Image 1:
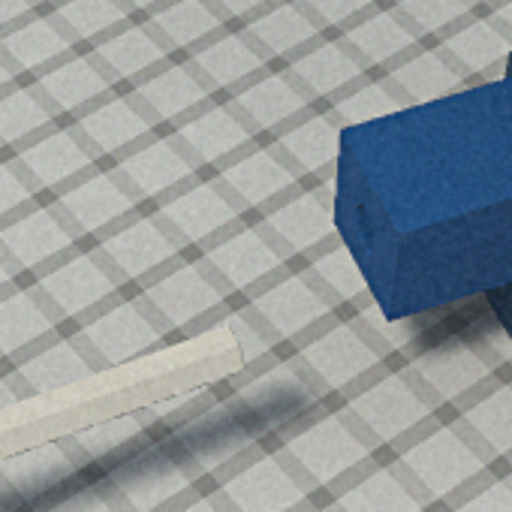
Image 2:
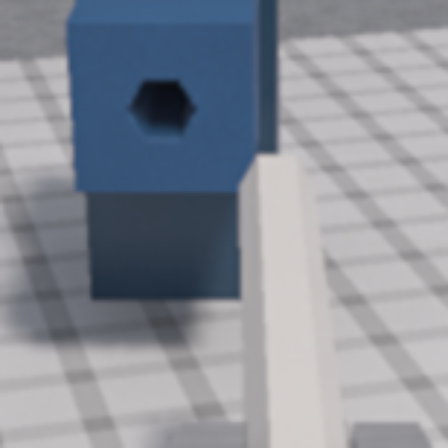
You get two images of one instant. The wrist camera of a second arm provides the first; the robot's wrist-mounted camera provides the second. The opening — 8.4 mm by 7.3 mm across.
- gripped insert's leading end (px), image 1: [235, 348]
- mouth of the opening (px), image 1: [364, 227]
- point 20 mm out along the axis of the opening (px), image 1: [246, 265]
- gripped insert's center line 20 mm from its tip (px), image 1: [112, 393]
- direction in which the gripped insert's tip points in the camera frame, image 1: [0.92, -0.36, 0.14]
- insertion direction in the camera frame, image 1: [0.93, -0.33, 0.14]
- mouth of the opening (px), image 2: [161, 109]
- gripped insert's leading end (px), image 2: [276, 184]
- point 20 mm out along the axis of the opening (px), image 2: [149, 163]
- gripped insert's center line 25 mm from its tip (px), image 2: [283, 277]
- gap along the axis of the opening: 27.4 mm
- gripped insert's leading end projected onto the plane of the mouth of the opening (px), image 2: [279, 108]
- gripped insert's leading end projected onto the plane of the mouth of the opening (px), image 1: [401, 294]

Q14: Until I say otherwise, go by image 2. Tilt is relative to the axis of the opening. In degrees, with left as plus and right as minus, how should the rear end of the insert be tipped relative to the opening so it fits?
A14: +2°

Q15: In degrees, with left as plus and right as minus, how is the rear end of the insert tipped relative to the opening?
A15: -2°

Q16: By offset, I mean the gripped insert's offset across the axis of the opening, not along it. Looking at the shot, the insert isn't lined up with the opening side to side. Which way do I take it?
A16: Left

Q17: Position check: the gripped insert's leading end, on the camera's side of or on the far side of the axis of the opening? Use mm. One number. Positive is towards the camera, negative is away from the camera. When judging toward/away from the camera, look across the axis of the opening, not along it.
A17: 2.3

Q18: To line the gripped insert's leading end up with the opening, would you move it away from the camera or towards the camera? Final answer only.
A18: away

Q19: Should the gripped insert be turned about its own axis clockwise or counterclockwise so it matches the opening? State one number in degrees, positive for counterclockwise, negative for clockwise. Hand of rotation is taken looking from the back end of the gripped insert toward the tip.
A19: 0

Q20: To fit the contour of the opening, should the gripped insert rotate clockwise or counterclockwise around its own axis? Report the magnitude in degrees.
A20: 0 deg

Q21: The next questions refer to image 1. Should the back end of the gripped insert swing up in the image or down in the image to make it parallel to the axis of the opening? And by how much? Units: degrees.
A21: up, 2 deg

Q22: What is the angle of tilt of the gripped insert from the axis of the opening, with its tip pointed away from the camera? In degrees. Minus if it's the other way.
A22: 1
